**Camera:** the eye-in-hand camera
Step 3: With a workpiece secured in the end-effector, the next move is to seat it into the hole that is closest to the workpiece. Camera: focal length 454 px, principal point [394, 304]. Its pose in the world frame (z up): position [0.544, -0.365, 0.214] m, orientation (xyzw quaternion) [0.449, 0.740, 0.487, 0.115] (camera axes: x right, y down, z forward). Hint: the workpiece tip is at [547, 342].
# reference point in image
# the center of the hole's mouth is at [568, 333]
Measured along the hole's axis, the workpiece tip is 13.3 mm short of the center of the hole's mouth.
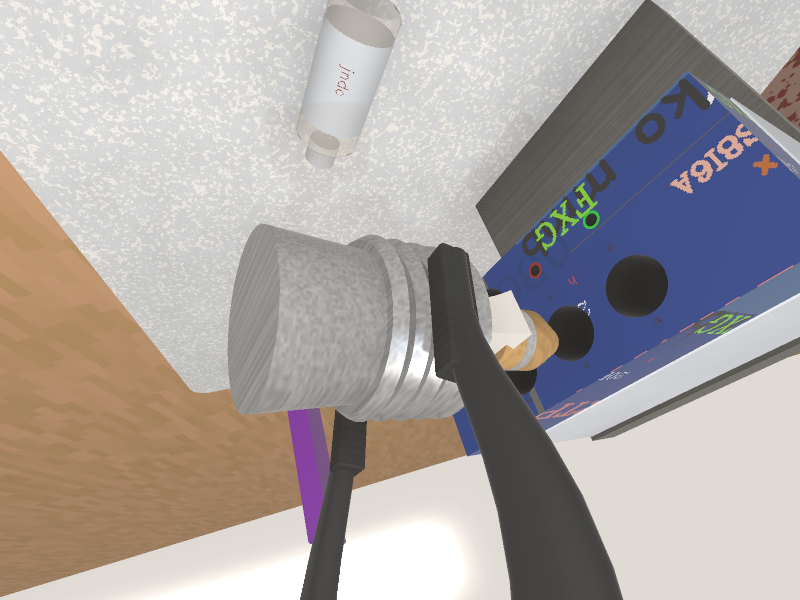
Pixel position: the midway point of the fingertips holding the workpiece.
[394, 319]

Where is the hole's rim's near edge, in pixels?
[594, 333]

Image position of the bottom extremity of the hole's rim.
[569, 361]

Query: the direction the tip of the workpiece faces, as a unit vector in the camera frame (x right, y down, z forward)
[0.85, 0.10, 0.52]

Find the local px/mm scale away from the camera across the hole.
2.5

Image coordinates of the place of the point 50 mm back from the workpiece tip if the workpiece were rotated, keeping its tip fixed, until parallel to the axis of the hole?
[421, 340]

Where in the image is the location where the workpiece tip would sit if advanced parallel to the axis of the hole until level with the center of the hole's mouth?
[573, 342]

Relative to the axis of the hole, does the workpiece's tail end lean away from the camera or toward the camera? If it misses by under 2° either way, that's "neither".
neither

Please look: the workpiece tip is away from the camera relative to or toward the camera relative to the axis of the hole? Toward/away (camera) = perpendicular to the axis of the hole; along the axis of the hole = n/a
Toward

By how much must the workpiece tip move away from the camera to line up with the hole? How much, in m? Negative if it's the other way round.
0.002

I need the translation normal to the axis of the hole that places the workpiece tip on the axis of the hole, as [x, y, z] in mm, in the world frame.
[0.0, 0.0, -3.6]

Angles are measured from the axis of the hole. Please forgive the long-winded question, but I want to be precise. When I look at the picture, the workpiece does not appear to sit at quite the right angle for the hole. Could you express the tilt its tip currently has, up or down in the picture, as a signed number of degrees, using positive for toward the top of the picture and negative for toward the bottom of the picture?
-3°

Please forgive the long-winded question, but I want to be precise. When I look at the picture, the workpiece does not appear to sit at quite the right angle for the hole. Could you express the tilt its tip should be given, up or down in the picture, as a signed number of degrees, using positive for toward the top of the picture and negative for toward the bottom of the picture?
+3°

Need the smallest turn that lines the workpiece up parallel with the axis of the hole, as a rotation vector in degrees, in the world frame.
[-3, 0, 1]
